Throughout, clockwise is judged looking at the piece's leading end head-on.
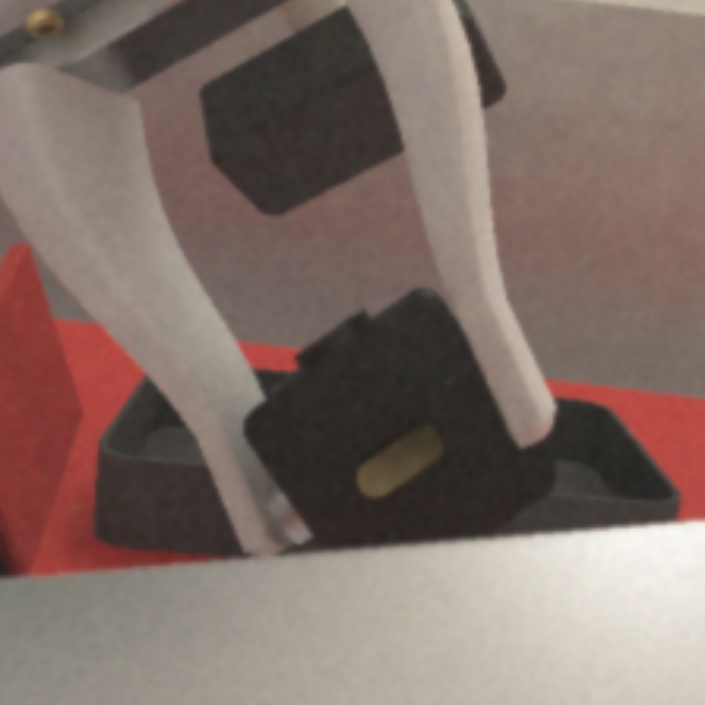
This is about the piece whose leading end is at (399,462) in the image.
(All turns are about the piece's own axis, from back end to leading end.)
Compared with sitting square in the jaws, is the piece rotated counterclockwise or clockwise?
counterclockwise
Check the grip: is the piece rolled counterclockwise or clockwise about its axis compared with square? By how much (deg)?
counterclockwise, 8°
